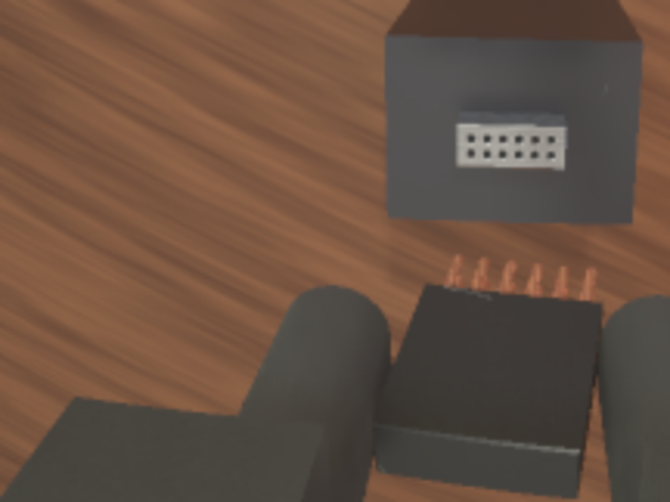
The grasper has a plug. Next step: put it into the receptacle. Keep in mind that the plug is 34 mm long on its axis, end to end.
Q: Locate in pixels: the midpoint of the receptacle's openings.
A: (511, 147)

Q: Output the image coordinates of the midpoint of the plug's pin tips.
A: (524, 276)

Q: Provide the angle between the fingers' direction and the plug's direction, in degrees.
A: 14

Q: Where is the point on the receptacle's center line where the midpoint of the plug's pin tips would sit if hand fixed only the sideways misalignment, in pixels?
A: (502, 343)

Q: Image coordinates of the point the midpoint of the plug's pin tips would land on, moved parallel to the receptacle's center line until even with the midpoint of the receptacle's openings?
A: (524, 102)

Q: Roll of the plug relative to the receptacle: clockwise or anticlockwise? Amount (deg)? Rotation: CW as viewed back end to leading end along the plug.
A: 0°

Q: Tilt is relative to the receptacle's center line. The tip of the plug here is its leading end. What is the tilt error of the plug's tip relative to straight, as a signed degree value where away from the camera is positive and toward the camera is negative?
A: -12°

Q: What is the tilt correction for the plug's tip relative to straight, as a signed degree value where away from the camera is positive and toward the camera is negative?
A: +12°

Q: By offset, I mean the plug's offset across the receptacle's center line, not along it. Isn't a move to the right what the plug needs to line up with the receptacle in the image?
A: No

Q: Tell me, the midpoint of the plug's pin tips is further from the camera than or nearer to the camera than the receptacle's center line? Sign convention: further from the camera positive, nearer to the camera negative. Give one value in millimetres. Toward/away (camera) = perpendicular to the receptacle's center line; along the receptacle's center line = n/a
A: -10.3

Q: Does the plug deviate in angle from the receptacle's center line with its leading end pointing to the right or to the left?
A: Right

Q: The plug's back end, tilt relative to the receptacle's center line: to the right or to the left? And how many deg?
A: 9° left
